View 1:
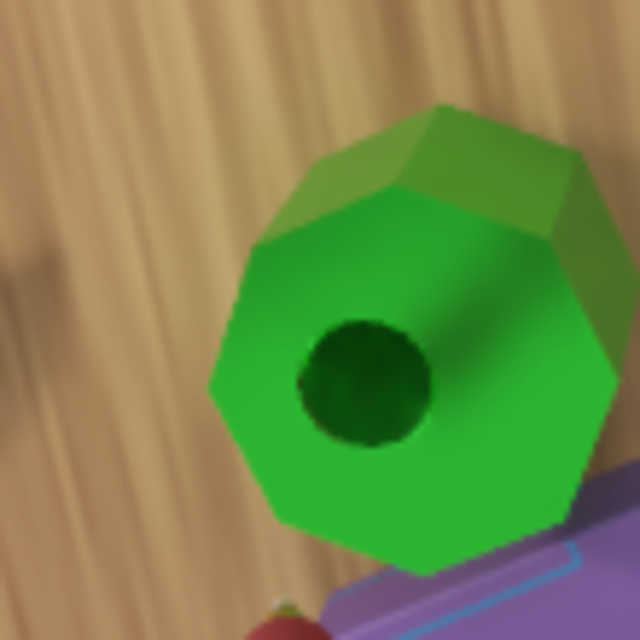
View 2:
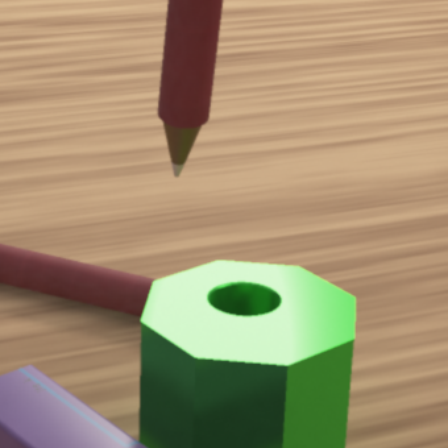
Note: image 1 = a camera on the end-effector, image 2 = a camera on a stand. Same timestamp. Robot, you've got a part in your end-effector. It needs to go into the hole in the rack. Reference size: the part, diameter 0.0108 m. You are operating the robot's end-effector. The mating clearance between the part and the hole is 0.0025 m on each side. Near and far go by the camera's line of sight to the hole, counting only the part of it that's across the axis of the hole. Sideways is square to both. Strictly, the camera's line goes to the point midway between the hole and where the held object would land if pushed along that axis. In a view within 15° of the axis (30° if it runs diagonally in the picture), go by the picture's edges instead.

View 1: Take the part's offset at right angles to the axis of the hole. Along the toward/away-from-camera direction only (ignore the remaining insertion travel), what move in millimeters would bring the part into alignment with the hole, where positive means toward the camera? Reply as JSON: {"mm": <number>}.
{"mm": 15.5}
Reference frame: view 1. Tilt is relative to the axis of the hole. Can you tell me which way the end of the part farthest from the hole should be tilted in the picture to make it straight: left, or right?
Left
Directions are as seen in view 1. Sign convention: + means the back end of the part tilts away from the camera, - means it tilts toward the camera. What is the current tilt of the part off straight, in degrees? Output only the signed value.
-6.6
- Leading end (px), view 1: (284, 601)
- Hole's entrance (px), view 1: (367, 386)
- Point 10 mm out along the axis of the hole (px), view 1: (352, 416)
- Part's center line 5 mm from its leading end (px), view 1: (286, 620)
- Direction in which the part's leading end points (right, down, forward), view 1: [-0.04, -0.36, 0.93]
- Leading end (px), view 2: (176, 175)
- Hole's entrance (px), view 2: (244, 298)
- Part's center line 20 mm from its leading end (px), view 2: (185, 96)
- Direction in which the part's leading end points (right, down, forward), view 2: [-0.11, 0.83, 0.55]
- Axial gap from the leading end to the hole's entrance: 28.2 mm
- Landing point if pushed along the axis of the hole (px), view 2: (173, 294)
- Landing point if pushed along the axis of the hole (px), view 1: (332, 502)
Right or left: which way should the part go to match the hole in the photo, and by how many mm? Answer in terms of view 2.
Right, 15.6 mm
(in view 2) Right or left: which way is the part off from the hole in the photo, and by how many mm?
Left, 15.6 mm
